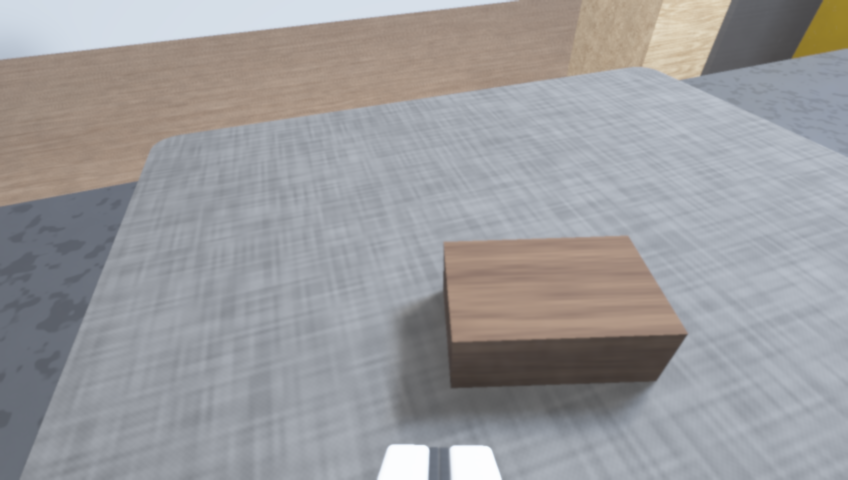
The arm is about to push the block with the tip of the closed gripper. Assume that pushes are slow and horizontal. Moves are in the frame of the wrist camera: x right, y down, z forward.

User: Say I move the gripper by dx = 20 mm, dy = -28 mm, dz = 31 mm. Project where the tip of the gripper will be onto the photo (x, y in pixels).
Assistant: [502, 322]

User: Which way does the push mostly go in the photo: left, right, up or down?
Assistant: up

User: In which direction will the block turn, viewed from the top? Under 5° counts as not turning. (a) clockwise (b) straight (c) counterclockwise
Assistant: a

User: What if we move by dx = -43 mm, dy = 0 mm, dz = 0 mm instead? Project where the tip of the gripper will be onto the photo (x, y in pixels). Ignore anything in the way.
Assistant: [248, 474]
